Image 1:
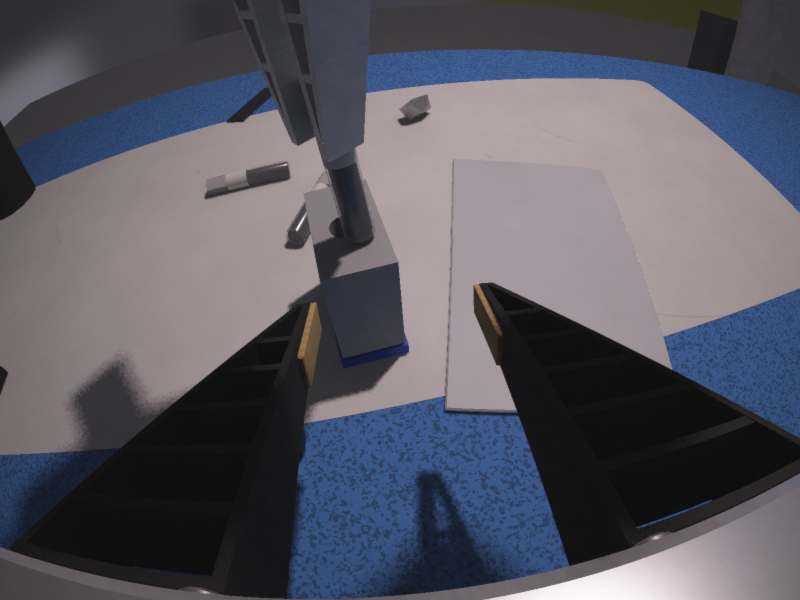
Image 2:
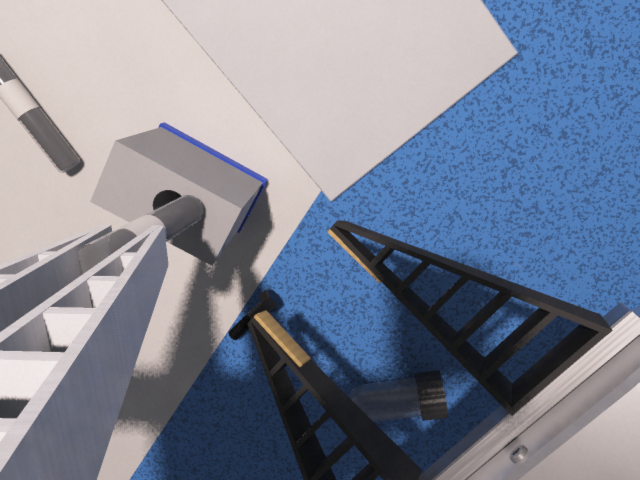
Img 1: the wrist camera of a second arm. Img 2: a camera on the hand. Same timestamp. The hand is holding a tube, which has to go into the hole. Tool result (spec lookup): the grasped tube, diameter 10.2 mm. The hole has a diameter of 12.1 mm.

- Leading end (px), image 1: x=360, y=234
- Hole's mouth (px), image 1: x=346, y=226
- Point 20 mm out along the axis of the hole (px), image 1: x=337, y=176
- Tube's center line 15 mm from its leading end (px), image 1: x=349, y=195
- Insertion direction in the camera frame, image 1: [0.06, 0.64, 0.77]
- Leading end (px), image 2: x=190, y=208
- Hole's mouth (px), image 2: x=169, y=207
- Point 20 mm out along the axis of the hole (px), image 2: x=147, y=223
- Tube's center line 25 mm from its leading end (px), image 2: x=153, y=229
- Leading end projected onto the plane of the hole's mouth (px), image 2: x=191, y=208
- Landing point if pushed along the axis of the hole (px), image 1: x=360, y=236

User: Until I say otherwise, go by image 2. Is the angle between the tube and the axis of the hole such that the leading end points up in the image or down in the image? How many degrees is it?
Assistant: 0 degrees

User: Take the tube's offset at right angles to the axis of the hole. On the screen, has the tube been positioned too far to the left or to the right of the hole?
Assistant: It has been positioned too far to the right.

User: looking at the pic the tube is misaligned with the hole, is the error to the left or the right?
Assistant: to the right

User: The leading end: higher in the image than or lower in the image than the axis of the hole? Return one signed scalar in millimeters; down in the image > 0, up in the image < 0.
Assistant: +0.2

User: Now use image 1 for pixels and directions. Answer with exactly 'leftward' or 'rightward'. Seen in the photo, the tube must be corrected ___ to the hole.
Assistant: leftward

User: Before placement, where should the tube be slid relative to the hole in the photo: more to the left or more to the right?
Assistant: It should be slid more to the left.
